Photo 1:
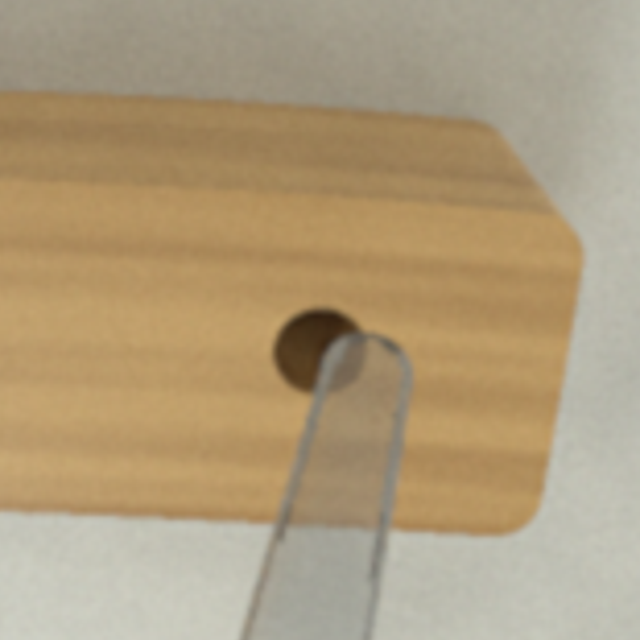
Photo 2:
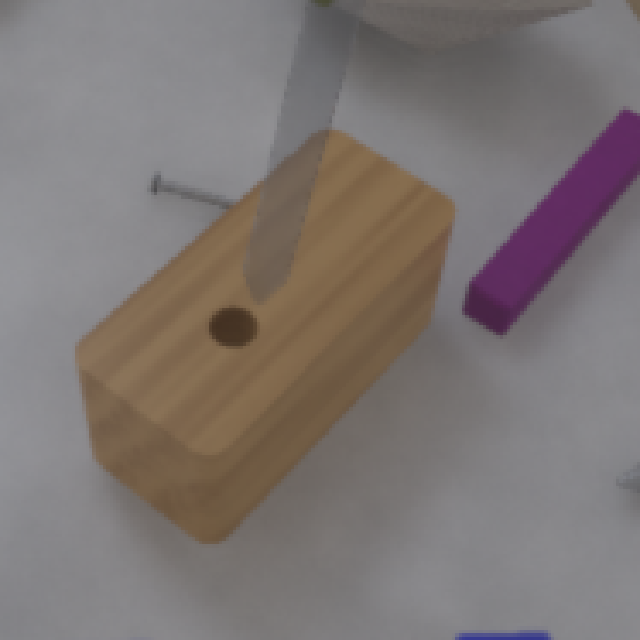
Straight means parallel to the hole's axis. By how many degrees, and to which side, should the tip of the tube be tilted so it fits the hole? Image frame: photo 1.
10° to the left

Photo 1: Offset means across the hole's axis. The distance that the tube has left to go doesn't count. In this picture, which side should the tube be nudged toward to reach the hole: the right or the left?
It should be nudged toward the left.

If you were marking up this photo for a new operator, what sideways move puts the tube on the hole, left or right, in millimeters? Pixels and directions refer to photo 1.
Left, 5 mm

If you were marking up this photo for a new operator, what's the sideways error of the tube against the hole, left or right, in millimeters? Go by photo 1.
Right, 5 mm

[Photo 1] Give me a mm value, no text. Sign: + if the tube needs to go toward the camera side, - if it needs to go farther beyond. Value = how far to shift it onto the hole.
-7

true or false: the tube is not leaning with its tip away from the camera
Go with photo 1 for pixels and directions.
false

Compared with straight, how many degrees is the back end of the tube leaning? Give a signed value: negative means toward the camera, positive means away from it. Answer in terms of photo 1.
-6°
